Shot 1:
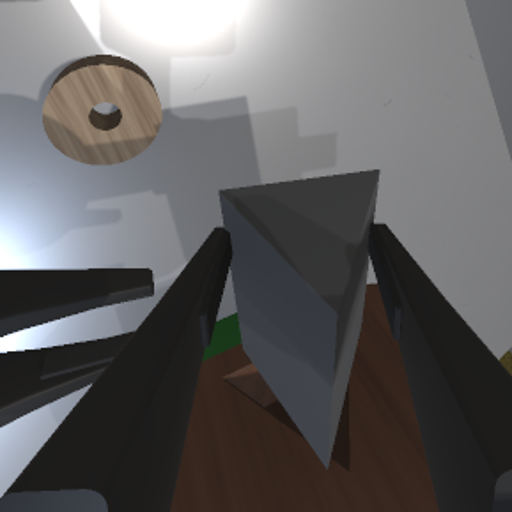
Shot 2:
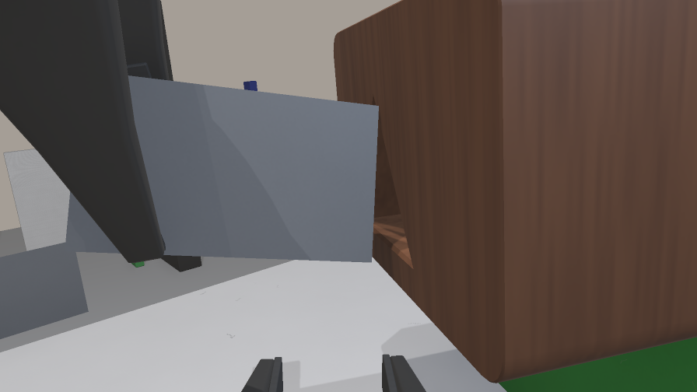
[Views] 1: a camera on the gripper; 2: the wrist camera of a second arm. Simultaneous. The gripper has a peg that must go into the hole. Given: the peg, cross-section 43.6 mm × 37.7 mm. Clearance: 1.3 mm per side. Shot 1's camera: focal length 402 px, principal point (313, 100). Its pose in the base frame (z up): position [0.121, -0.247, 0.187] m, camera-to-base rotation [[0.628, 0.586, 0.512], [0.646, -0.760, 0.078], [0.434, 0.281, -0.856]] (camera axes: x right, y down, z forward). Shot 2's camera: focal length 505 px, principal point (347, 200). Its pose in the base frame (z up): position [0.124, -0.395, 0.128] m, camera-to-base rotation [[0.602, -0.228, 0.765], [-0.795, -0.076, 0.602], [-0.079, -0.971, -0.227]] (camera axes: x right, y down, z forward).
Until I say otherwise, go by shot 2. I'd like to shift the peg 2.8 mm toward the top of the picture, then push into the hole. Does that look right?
No. That move goes the wrong way. Tilt the peg's rear end 11.2 degrees toward the bottom of the picture and 2.6 degrees to the far side, pivoting on its tip. Twist it 14.9 degrees counterclockwise, as seen from its rear end. Shift the peg 2.8 mm toward the bottom of the picture. Then slide it straight in.
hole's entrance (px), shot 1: (305, 379)
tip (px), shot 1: (310, 374)
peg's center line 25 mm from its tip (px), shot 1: (310, 332)
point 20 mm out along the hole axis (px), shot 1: (299, 337)
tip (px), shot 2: (362, 187)
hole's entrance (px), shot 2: (379, 194)
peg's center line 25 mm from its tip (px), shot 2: (278, 180)
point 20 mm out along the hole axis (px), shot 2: (314, 203)
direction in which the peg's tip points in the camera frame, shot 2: [0.96, 0.07, 0.26]
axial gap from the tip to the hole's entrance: 5.0 mm
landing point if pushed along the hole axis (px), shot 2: (378, 185)
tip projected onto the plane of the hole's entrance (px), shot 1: (311, 384)
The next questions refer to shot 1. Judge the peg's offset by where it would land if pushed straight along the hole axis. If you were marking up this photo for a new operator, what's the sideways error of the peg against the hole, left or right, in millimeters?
Right, 1.9 mm
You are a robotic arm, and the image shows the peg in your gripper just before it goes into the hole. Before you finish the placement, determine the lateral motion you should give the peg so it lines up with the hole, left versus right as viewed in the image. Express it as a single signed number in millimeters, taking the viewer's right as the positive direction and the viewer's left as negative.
-1.9 mm
